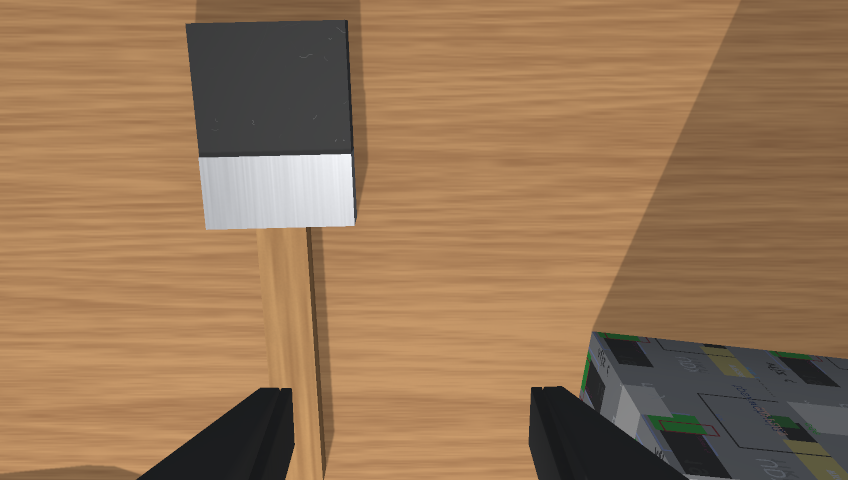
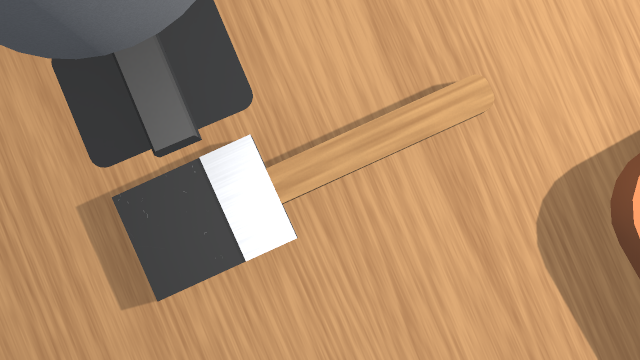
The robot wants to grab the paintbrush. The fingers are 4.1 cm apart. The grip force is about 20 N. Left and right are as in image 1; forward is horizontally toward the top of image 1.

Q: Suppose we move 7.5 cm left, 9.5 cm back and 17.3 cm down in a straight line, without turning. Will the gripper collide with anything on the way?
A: Yes
